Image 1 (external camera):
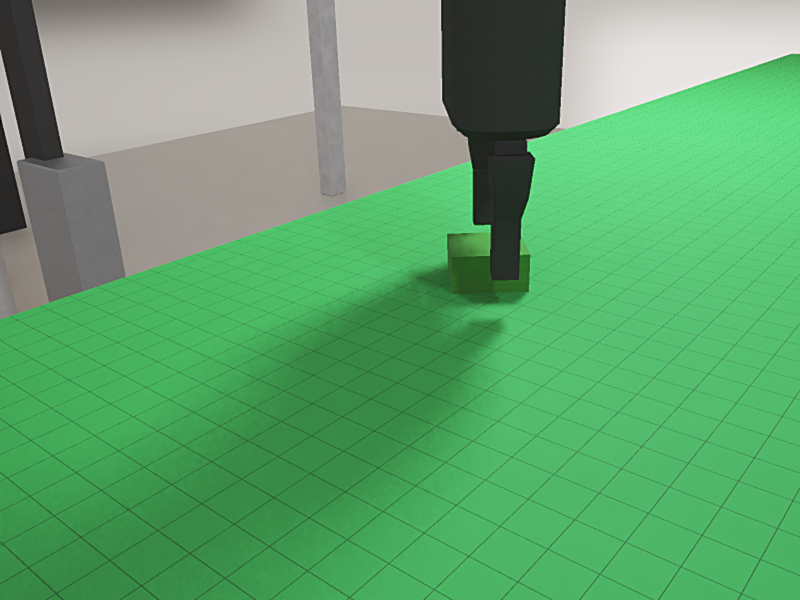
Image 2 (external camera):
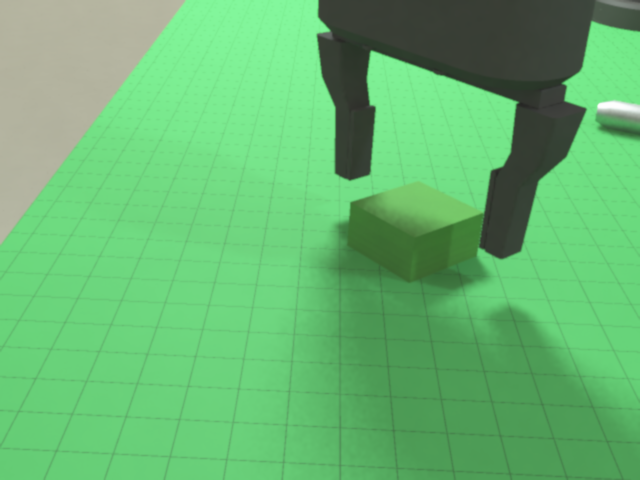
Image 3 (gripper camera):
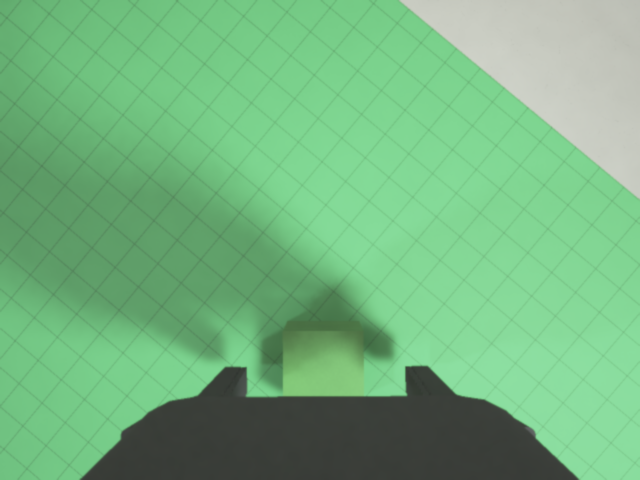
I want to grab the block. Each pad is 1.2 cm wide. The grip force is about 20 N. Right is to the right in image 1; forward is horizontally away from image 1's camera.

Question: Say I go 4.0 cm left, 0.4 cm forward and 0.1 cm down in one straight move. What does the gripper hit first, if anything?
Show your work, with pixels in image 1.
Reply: Path of the gripper's tip: (493, 246) to (410, 249)
Height above the table: 1.7 cm to 1.5 cm
Nothing is in the way.
Answer: Nothing
